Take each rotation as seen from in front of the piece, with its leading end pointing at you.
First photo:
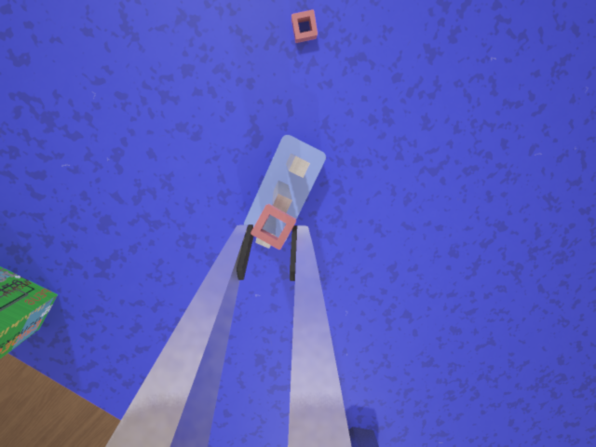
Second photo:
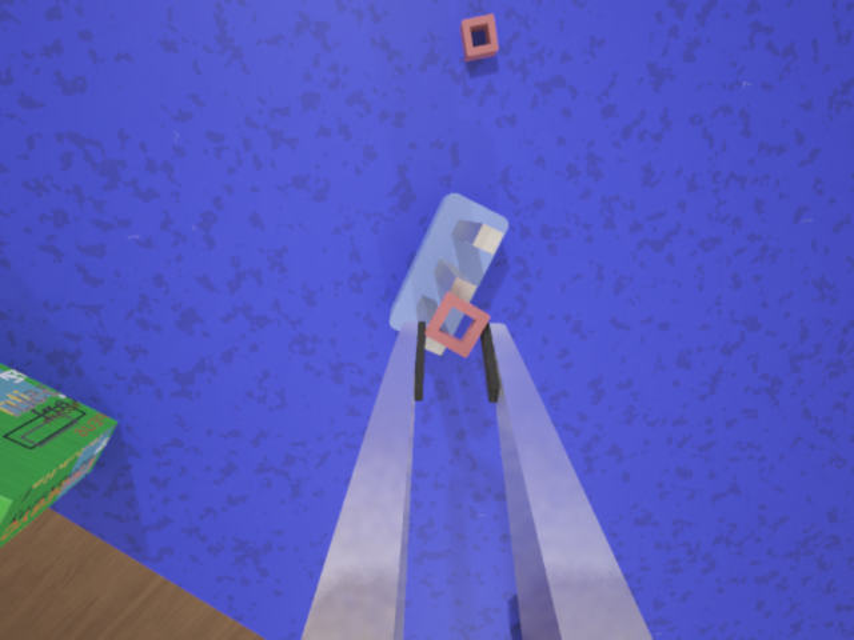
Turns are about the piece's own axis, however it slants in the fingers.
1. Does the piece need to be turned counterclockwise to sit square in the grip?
no
